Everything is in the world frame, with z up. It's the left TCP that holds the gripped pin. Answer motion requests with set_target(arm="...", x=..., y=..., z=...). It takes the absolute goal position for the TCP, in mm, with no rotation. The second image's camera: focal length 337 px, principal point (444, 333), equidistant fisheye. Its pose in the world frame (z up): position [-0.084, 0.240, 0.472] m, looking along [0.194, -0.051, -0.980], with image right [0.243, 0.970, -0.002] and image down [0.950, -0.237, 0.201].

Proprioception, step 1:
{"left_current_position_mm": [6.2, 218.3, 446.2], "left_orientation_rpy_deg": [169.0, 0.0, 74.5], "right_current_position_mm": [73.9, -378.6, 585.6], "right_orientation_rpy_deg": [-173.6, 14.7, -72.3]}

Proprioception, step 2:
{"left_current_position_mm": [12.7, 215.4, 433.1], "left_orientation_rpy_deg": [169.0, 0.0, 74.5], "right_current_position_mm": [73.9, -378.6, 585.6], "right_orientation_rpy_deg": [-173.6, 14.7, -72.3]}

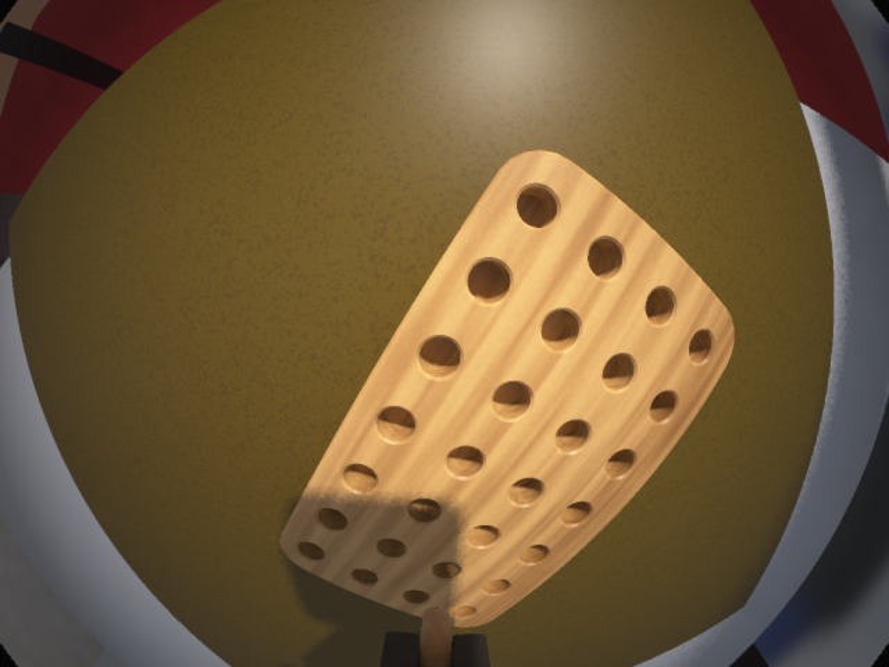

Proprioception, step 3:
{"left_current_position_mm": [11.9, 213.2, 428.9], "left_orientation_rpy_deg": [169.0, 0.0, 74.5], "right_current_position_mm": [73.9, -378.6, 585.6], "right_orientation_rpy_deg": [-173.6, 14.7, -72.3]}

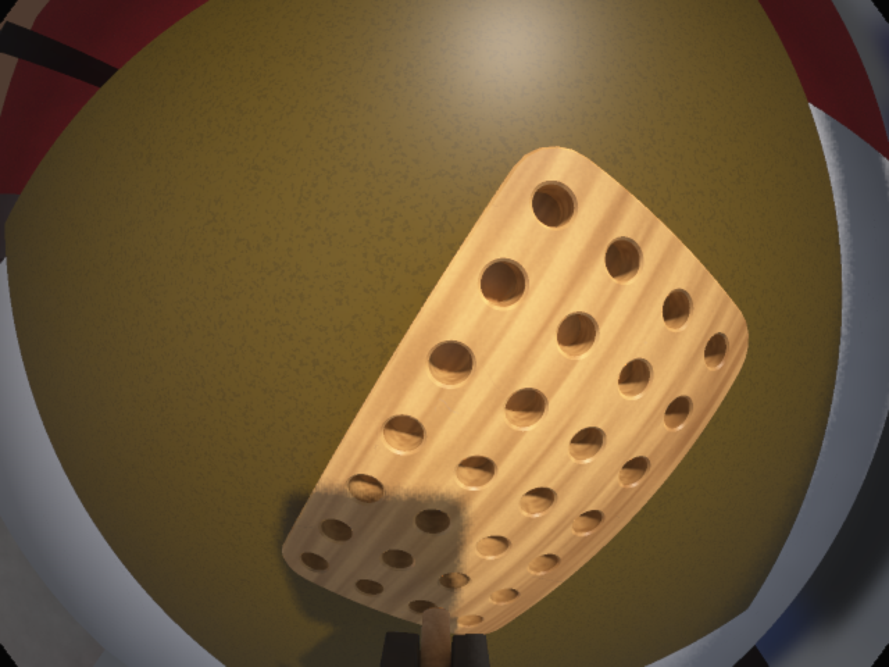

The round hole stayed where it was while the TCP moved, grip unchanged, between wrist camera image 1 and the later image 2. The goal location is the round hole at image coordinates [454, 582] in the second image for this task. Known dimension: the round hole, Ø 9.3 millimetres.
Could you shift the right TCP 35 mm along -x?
set_target(arm="right", x=38.9, y=-378.6, z=585.6)

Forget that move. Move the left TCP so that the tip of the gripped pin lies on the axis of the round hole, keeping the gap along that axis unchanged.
set_target(arm="left", x=5.9, y=220.3, z=428.9)

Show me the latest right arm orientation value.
[-173.6, 14.7, -72.3]
